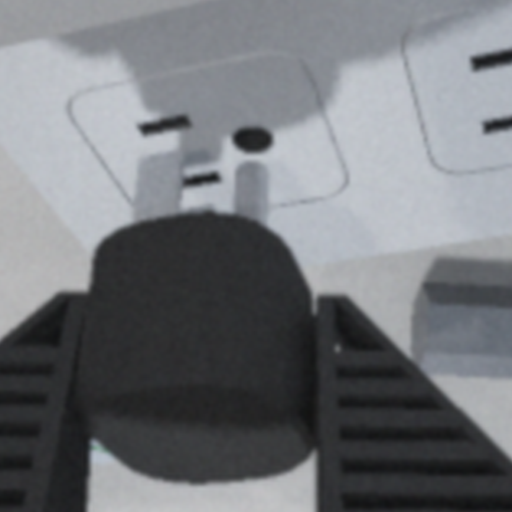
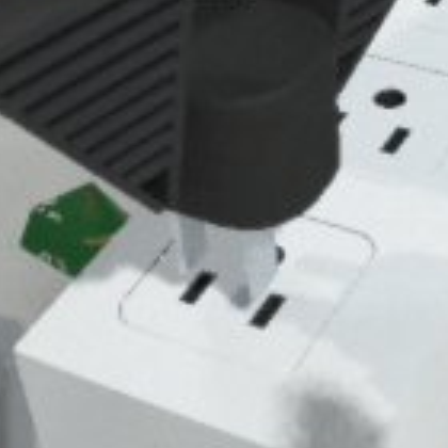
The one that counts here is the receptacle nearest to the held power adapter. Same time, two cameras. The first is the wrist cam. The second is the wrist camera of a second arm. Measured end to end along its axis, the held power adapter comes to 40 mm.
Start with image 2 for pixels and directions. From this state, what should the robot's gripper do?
It's lined up and straight, so push it straight in.
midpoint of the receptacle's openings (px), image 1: (214, 147)
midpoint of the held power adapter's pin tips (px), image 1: (212, 175)
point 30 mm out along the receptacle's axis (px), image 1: (204, 328)
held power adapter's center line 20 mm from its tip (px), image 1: (206, 296)
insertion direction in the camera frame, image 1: [0.00, -0.86, 0.51]
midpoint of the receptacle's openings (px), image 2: (248, 278)
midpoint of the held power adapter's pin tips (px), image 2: (245, 254)
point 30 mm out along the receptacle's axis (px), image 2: (229, 128)
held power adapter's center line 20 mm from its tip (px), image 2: (232, 154)
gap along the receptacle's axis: 5.2 mm
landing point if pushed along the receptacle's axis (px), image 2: (248, 278)
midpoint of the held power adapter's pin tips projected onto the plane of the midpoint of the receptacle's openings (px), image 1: (214, 147)
